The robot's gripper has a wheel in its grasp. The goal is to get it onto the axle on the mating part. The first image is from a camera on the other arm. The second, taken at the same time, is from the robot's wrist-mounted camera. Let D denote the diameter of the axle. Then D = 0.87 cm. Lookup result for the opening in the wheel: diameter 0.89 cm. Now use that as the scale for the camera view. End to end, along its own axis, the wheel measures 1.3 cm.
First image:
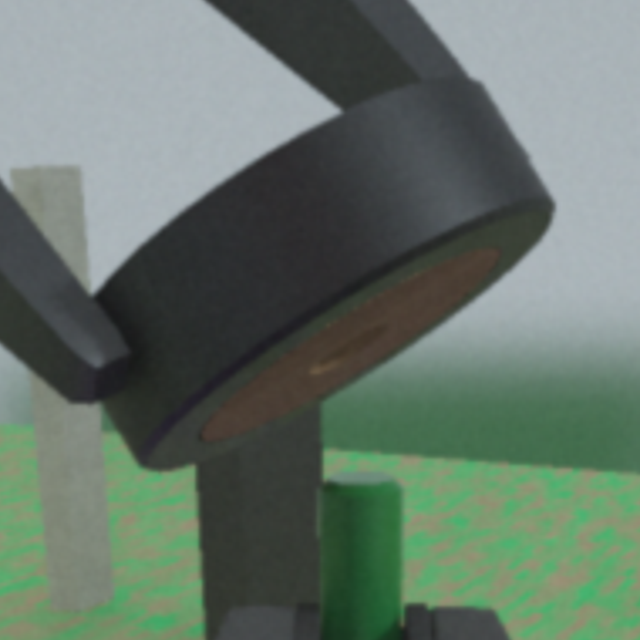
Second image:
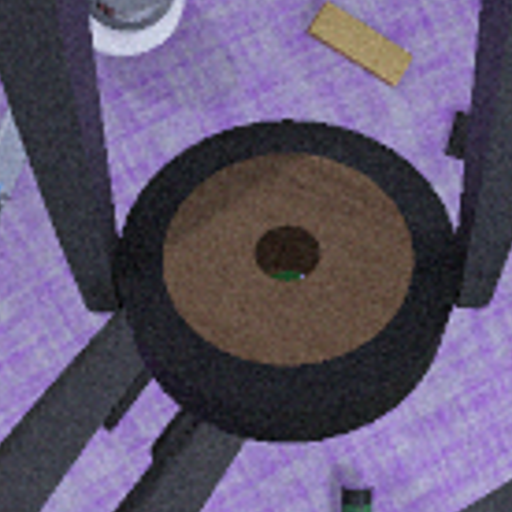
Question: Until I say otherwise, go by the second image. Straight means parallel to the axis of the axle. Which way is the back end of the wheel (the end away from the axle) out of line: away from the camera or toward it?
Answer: Toward it
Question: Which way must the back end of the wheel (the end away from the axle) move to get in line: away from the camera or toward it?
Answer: Away from the camera
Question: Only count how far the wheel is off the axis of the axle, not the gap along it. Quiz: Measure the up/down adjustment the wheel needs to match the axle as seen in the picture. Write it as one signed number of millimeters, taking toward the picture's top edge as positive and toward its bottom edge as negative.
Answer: +1.7 mm
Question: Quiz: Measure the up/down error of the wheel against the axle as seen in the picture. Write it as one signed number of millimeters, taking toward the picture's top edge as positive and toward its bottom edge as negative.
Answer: -1.7 mm
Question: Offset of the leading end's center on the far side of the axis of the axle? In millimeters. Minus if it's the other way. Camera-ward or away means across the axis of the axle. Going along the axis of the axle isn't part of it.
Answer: -2.2
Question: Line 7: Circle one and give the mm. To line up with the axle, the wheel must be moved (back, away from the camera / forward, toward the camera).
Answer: Back, away from the camera, 2.2 mm
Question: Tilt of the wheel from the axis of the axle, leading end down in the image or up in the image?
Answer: down
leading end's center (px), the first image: [350, 349]
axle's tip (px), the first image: [360, 477]
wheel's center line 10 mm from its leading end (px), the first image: [296, 260]
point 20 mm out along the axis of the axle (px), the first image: [359, 273]
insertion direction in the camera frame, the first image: [0.01, 0.96, 0.30]
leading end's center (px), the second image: [288, 297]
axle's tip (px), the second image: [279, 285]
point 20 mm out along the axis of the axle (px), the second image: [318, 289]
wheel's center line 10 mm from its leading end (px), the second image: [287, 263]
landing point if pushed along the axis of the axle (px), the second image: [265, 294]
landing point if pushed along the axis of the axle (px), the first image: [351, 482]
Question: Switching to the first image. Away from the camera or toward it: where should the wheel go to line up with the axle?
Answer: Away from it
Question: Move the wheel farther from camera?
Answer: Yes
